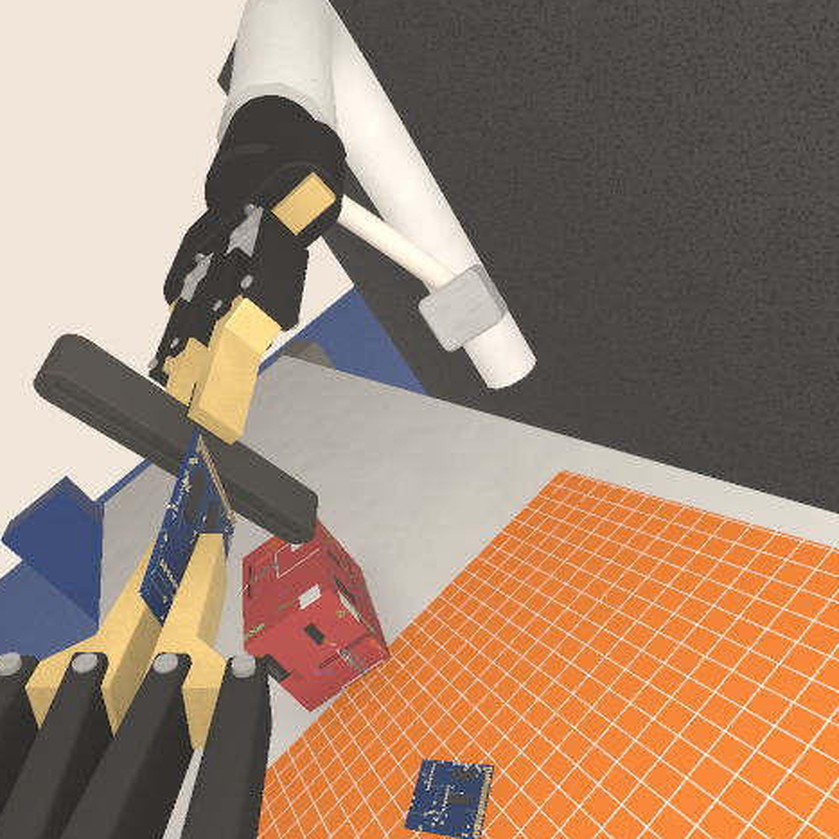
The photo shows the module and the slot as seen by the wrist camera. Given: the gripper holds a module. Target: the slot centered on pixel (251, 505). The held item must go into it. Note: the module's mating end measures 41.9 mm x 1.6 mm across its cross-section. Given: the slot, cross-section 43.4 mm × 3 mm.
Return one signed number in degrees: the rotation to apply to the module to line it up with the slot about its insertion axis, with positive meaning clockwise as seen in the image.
-35.7
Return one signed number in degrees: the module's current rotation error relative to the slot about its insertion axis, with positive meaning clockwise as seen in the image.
35.7
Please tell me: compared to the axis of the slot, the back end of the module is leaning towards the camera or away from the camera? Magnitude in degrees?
towards, 1.4°
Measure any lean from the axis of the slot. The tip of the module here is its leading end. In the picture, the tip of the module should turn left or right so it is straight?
left
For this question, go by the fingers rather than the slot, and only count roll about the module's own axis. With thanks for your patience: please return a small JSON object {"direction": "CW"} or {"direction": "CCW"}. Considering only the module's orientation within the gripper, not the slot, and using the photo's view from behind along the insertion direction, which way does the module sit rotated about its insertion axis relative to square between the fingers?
{"direction": "CCW"}
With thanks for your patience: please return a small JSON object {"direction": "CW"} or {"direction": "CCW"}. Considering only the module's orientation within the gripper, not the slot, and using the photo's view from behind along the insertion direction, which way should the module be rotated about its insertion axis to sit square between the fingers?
{"direction": "CW"}
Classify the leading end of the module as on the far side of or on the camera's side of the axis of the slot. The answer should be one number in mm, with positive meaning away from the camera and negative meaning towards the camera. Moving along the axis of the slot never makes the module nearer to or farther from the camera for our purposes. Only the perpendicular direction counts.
-14.3
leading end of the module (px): (216,478)
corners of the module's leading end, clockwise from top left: (194,430), (199,429), (236,519), (231,520)
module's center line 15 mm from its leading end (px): (205,518)
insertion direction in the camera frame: [0.04, -0.75, 0.66]
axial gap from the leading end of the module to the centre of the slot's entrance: 2.8 mm
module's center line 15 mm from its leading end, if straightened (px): (207,519)
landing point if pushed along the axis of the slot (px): (218,471)
